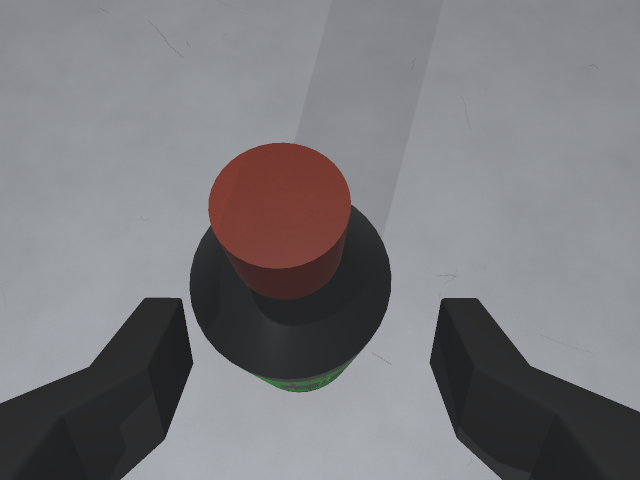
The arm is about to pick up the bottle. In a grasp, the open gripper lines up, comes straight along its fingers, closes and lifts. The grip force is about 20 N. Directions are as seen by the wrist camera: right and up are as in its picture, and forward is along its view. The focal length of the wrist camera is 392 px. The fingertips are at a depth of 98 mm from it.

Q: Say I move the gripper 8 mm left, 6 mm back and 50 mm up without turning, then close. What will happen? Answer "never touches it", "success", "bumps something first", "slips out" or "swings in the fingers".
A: success

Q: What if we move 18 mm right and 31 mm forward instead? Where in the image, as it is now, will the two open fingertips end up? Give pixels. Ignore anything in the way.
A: (275, 310) and (462, 310)

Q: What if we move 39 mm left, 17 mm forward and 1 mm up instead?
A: (76, 317) and (287, 317)

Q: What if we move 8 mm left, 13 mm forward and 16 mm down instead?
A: (175, 377) and (394, 376)

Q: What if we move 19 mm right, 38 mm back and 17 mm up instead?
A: (226, 283) and (623, 284)

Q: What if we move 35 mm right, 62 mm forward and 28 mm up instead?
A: (325, 228) and (476, 229)

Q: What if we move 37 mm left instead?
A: (38, 333) and (286, 333)

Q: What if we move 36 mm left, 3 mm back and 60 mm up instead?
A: (34, 87) and (292, 90)

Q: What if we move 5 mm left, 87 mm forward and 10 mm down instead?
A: (238, 309) and (370, 309)
